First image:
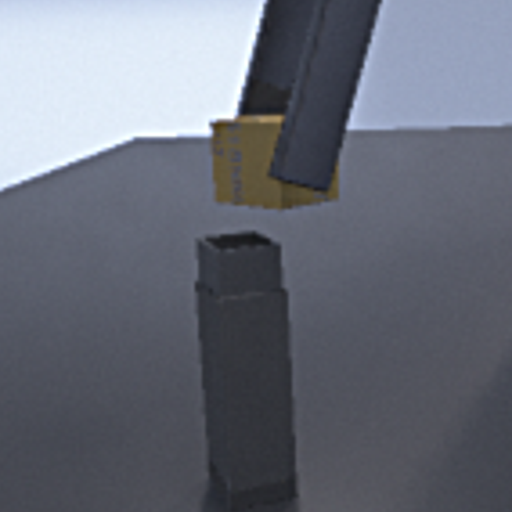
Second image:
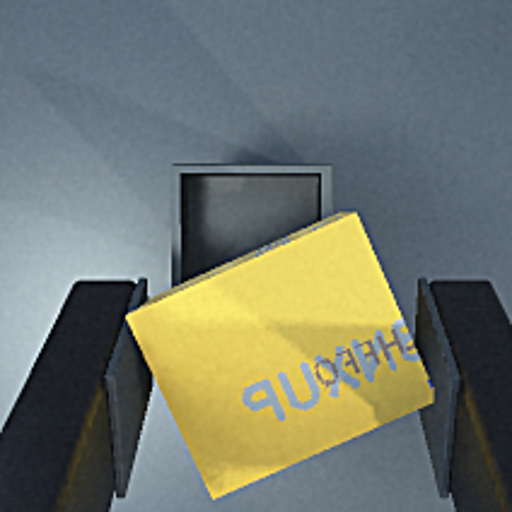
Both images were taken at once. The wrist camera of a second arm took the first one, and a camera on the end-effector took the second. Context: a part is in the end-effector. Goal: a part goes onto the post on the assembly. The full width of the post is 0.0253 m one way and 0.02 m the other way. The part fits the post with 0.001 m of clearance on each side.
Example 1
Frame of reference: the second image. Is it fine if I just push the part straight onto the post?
No. Twist the part 24° clockwise, as seen from its back end. Move the part 5 mm left and 15 mm toward the top of the picture. Then guide it straight on.
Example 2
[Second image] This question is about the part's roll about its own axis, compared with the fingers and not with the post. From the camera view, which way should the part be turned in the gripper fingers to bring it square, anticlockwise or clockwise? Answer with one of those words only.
clockwise
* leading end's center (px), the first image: [276, 200]
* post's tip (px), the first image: [237, 240]
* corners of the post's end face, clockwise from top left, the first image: [195, 236], [255, 230], [280, 244], [217, 251]
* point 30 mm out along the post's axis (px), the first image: [231, 143]
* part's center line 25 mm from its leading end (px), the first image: [272, 121]
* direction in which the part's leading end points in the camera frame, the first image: [0.04, 0.97, 0.23]
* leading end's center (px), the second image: [280, 332]
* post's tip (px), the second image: [250, 229]
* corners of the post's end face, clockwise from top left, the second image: [170, 165], [331, 165], [330, 291], [171, 292]
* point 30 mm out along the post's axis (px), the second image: [244, 233]
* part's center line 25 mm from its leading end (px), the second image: [282, 357]
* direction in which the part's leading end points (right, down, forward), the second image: [-0.01, -0.13, 0.99]
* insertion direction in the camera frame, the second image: [0.00, -0.13, 0.99]
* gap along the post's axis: 10 mm
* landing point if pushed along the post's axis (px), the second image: [280, 324]
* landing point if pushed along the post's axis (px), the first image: [278, 232]
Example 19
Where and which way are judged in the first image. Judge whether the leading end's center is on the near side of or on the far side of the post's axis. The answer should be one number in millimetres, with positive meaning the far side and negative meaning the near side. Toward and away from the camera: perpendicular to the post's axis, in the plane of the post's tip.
9
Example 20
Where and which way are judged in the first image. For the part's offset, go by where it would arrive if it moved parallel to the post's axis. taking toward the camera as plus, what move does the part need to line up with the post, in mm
+9 mm
